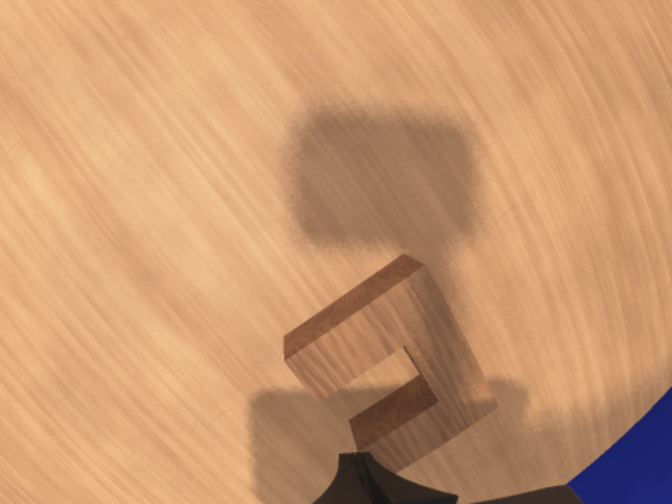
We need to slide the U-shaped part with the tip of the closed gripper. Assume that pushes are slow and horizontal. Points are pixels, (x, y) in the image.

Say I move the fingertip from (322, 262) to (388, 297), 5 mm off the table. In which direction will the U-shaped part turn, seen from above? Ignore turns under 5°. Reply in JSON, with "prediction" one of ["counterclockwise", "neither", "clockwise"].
{"prediction": "clockwise"}
